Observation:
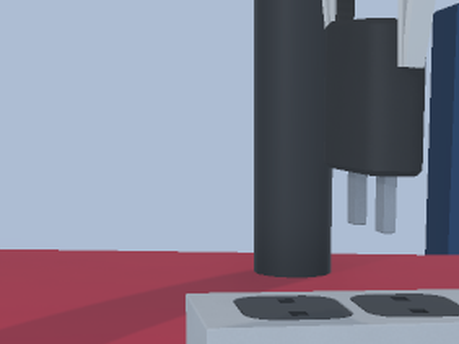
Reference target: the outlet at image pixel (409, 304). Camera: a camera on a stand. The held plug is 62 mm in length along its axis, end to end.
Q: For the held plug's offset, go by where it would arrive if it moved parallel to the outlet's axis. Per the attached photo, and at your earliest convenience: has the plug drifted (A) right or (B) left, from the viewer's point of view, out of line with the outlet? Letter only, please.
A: B
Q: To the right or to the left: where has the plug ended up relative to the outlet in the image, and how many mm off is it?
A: To the left, 12.8 mm
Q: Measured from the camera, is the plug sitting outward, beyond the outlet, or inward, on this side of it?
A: Inward
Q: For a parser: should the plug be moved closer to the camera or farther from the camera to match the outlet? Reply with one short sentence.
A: It should be moved farther from the camera.
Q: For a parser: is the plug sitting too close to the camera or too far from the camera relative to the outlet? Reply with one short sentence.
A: It is too close to the camera.
